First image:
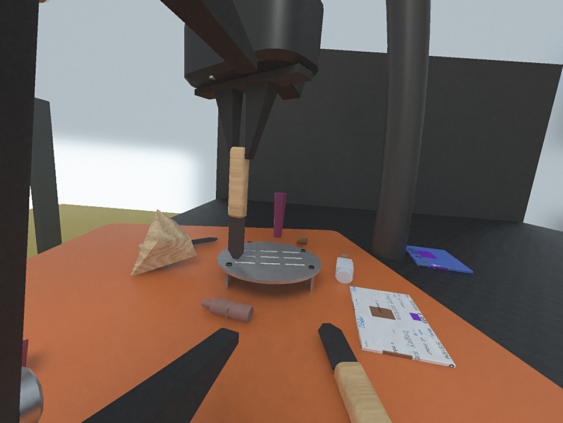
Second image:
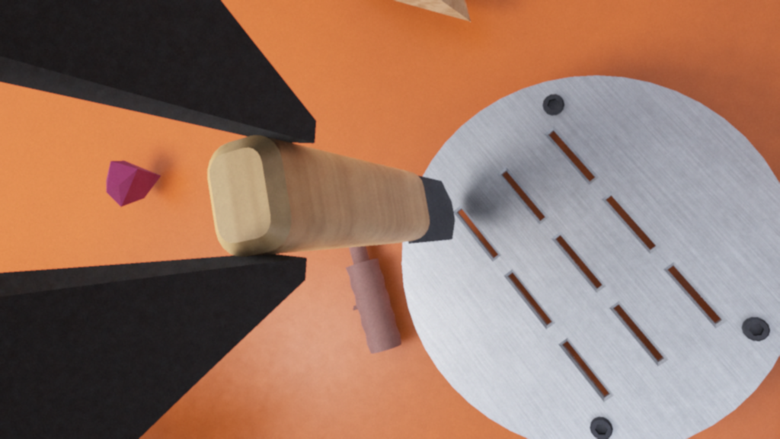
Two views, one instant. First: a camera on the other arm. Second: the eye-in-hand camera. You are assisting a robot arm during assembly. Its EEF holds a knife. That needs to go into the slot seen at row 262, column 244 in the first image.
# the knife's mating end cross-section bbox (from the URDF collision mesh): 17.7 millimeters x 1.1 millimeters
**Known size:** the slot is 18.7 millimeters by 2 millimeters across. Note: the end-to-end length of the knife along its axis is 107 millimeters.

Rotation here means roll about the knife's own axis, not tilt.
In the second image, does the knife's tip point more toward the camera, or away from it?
Away
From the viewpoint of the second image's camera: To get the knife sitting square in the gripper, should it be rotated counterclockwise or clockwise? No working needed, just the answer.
Clockwise
